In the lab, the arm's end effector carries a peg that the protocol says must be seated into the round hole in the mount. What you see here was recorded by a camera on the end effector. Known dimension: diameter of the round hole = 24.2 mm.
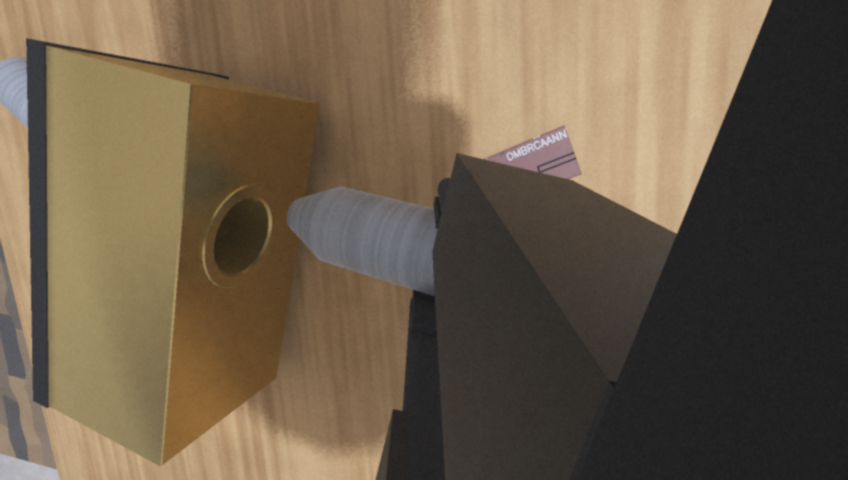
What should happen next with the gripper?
Swing the peg's rear end 2 degrees down in the image and 7 degrees farther from the camera, pivoting on its tip. Shift the peg 11.9 mm down in the image and 4.4 mm closer to the camera. Then push it straight in.
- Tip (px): (297, 214)
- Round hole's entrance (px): (245, 237)
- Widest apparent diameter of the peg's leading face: 32 px
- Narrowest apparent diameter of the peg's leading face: 20 px
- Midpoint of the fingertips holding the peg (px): (448, 249)
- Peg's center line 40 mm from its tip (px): (413, 246)
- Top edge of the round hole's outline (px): (258, 200)
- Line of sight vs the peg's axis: 53 degrees
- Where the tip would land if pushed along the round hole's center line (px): (266, 203)
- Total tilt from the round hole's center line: 7 degrees
